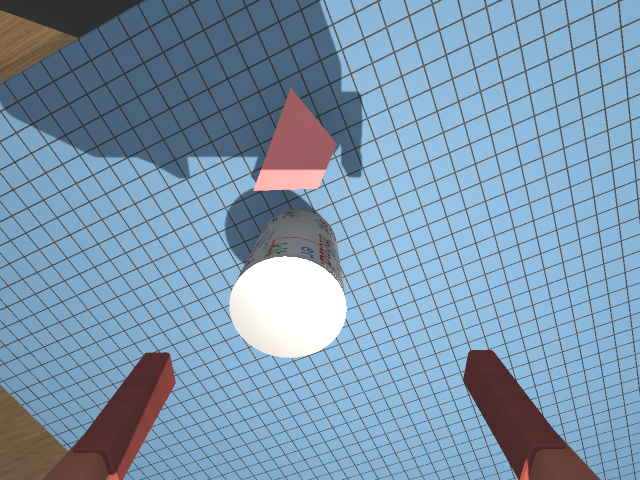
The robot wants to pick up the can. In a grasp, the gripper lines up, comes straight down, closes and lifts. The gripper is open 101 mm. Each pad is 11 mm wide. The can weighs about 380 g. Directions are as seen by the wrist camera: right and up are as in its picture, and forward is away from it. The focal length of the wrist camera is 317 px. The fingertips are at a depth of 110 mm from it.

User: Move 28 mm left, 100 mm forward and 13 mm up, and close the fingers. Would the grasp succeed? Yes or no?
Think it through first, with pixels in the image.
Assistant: Open fingertips: (202, 286) and (354, 285)
Their height above the table: 96 mm
Way in: clear.
The fingers overlap it by 14 mm from their tips.
Width at the pads: 73 mm
Once gripped, the pads press on it about 5° from head-on.
Weight: about 380 g
Center of mass: (294, 272), 10 mm horizontally from the middle of where it's gripped
The pads can hold that.
Answer: Yes

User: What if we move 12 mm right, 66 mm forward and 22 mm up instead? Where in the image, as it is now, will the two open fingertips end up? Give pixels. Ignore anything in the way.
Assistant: (250, 279) and (432, 278)

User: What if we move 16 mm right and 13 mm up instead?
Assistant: (220, 329) and (511, 327)

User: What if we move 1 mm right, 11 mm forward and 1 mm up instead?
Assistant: (190, 354) and (455, 352)

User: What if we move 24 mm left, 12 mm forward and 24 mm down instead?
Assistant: (124, 417) and (387, 415)
